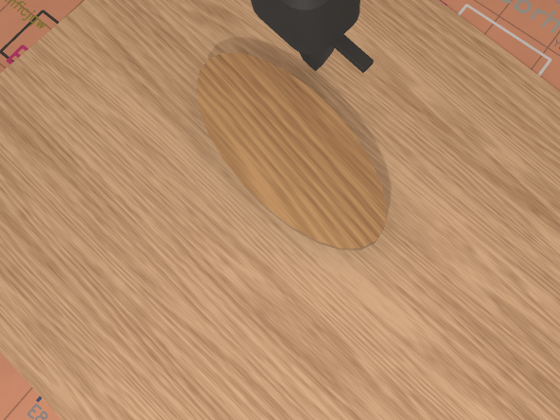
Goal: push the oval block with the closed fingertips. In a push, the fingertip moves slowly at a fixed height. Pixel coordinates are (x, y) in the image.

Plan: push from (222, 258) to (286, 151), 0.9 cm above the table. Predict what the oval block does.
It slides along with almost no turn.
